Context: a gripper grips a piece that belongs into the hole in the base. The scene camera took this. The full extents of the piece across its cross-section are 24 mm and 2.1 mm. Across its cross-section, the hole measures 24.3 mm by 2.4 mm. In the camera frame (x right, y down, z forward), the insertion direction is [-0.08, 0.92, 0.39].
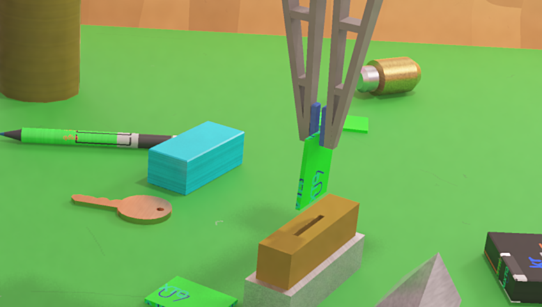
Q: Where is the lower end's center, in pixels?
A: (311,200)
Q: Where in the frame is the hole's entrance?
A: (309,225)
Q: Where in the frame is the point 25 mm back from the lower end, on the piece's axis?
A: (319,146)
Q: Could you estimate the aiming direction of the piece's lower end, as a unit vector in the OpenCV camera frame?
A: [-0.11, 0.91, 0.41]
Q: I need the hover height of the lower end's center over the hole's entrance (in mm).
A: 12.1 mm
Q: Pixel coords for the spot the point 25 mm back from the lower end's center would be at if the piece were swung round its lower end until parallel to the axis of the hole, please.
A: (317,146)
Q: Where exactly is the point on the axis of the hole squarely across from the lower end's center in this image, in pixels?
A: (311,199)
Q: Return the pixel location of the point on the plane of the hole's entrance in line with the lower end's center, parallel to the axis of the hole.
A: (308,226)
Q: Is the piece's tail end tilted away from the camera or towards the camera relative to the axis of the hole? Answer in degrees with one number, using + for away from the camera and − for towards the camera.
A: -1
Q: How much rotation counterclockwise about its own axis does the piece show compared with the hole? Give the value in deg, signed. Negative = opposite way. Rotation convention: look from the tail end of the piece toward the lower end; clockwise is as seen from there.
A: 0
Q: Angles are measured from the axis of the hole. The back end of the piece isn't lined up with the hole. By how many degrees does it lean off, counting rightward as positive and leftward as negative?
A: +2°
